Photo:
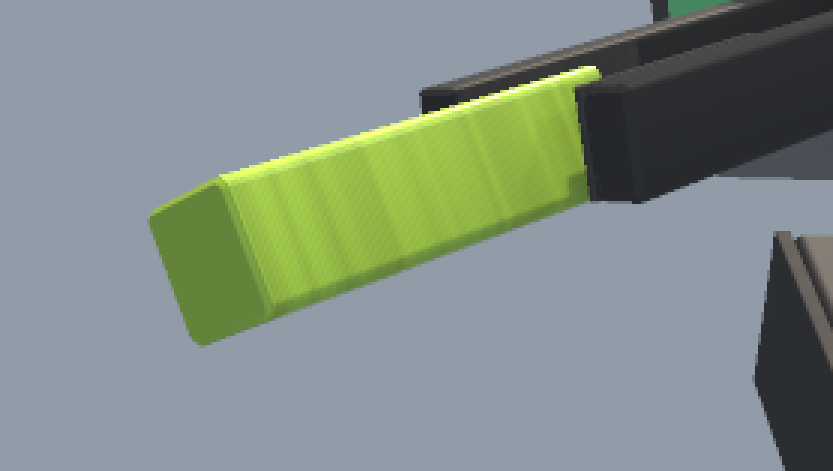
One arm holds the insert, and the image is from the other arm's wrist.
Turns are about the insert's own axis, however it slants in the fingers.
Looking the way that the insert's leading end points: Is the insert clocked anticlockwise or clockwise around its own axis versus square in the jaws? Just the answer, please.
Clockwise
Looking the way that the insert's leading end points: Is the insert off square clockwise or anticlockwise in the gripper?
Clockwise
